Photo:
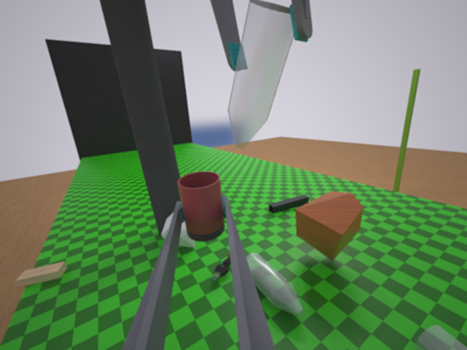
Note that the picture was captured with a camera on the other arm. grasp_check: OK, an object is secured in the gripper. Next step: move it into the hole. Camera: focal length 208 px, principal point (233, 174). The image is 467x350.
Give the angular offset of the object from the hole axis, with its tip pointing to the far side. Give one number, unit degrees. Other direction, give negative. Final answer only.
13
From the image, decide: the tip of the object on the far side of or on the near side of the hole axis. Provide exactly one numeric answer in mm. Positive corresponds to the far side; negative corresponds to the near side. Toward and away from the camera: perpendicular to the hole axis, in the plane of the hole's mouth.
8
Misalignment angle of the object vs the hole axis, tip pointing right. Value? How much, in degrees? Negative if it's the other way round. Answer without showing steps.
-15
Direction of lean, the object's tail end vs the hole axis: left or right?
right
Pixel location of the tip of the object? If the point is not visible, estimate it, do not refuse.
(239, 146)
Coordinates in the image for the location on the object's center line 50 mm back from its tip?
(258, 71)
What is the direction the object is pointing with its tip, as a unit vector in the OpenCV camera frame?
[-0.21, 0.80, 0.56]
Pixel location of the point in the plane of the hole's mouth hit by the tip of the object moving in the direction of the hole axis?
(240, 170)
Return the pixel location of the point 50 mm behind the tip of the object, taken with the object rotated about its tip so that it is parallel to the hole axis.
(235, 68)
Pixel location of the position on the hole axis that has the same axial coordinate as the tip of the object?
(195, 153)
